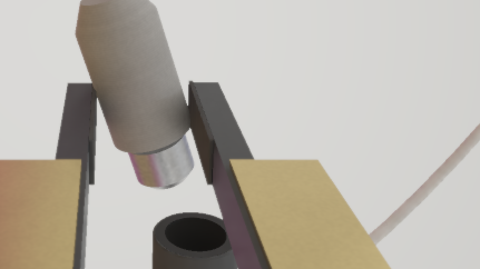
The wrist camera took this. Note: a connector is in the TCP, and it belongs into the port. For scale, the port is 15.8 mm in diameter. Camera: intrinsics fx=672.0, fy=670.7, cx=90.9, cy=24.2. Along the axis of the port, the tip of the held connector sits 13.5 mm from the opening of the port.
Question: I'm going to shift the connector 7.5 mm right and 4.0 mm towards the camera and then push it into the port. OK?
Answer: No. Swing the connector's back end 17° right and 4° away from the camera, pivoting on its tip. Then make that move, and guide it straight in.
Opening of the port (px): (195, 233)
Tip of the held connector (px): (167, 177)
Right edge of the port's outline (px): (226, 235)
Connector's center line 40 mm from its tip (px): (121, 38)
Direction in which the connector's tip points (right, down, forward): [0.31, 0.91, 0.28]
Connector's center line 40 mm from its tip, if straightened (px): (170, 28)
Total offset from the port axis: 8.5 mm
